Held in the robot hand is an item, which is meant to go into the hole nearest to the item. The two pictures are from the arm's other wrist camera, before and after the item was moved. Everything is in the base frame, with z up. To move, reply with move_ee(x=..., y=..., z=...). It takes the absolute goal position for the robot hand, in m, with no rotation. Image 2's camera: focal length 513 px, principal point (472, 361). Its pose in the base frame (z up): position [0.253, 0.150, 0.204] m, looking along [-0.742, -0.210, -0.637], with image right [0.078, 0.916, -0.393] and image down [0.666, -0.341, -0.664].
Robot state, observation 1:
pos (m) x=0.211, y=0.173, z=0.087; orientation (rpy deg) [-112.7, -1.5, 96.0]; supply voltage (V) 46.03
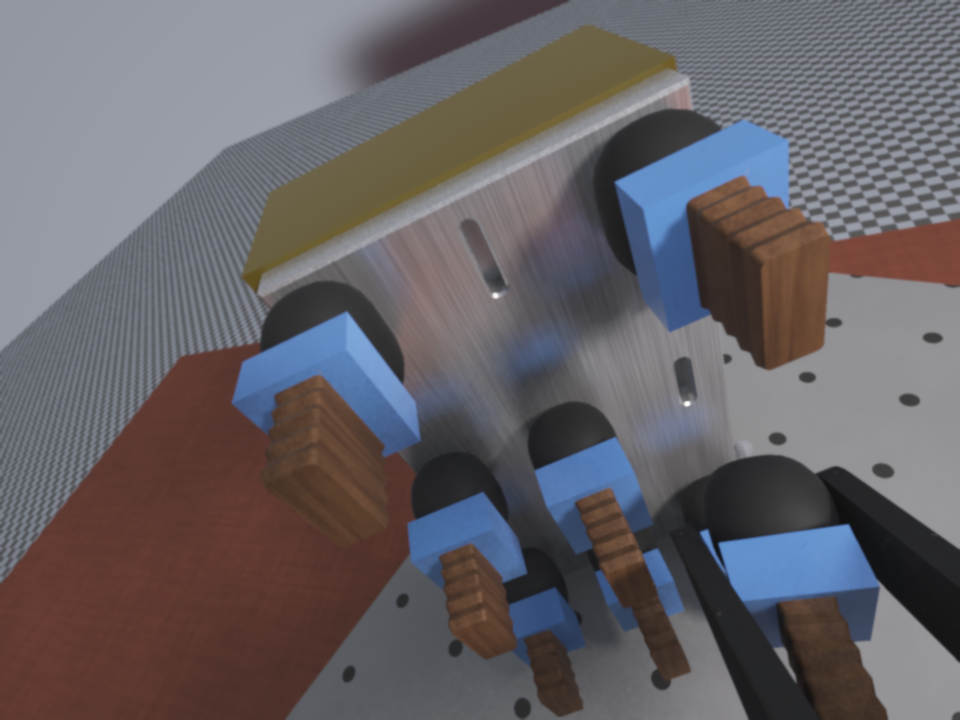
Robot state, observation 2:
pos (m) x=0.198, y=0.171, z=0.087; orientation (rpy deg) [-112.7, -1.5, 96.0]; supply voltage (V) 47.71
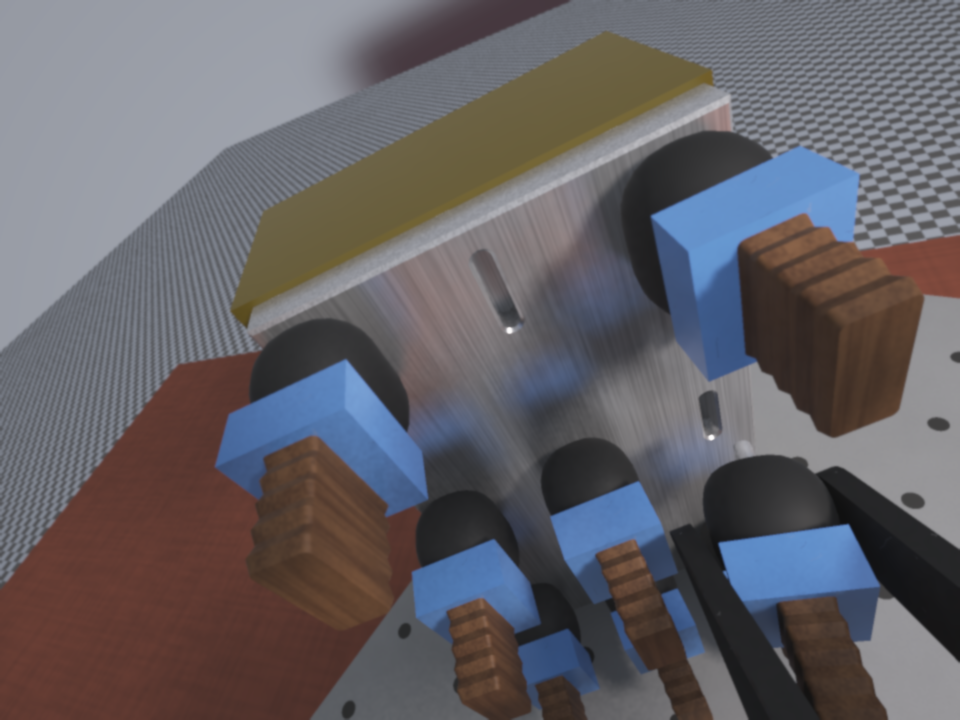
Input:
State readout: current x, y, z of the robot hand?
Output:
x=0.198, y=0.171, z=0.087
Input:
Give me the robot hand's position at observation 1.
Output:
x=0.211, y=0.173, z=0.087
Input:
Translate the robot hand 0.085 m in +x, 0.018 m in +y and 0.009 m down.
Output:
move_ee(x=0.283, y=0.189, z=0.078)
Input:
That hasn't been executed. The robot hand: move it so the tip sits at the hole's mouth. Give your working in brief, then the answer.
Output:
Now at x=0.198, y=0.171, z=0.087
Move by x=-0.016, y=-0.001, z=-0.002
x: 0.198 - 0.016 = 0.182
y: 0.171 - 0.001 = 0.170
z: 0.087 - 0.002 = 0.085
So: move_ee(x=0.182, y=0.170, z=0.085)
